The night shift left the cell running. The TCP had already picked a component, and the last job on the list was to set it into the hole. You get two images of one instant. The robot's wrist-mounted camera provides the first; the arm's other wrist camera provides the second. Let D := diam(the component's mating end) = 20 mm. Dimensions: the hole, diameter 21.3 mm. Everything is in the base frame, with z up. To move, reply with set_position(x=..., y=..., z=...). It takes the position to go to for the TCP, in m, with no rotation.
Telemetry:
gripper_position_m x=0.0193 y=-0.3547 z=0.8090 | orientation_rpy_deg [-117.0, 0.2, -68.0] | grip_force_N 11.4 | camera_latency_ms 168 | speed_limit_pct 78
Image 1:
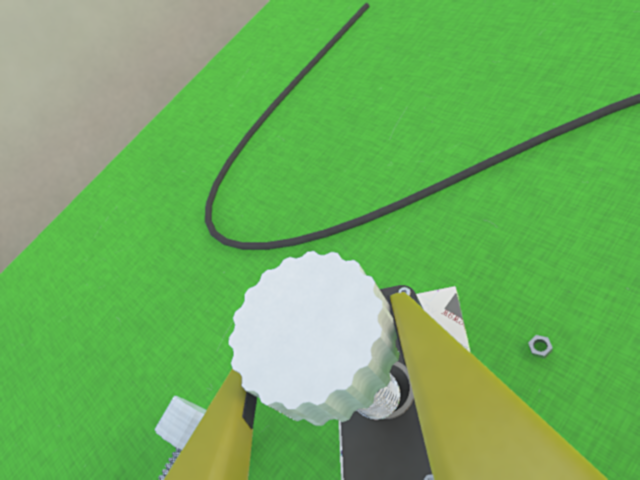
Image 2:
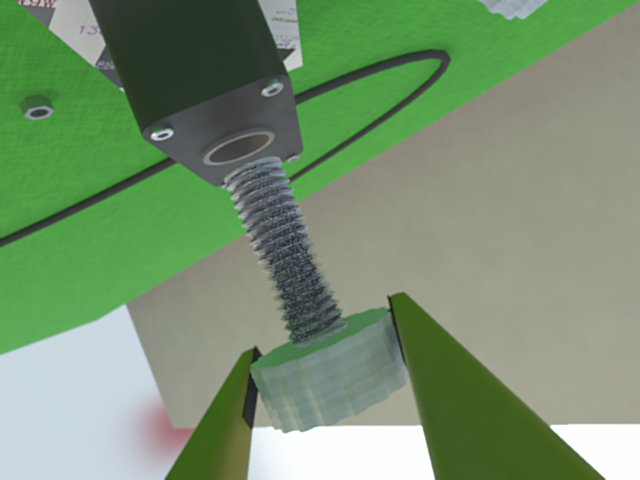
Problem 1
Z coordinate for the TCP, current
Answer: 0.8090 m
